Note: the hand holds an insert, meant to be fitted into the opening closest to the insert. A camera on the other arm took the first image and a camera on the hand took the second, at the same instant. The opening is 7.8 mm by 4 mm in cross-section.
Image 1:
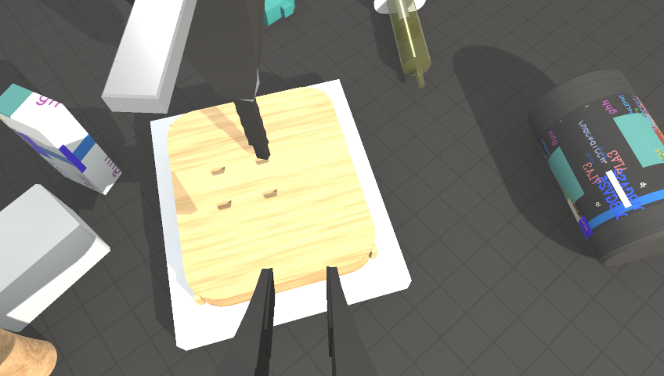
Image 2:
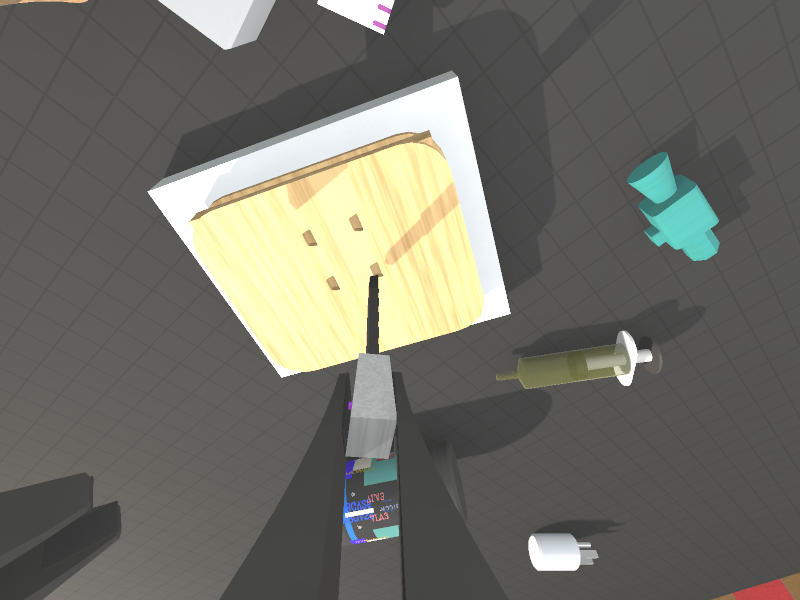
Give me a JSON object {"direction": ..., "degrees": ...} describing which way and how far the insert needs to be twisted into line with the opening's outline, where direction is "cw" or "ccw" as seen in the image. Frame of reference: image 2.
{"direction": "ccw", "degrees": 27.3}

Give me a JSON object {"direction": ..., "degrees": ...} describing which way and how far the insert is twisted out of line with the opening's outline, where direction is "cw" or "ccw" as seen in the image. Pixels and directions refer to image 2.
{"direction": "cw", "degrees": 27.3}

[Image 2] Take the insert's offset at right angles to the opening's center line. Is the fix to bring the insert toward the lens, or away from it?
Toward the lens, 1.6 mm.

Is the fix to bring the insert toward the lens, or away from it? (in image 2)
Toward the lens, 1.6 mm.

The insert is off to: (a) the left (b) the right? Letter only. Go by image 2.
a

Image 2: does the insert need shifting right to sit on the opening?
yes
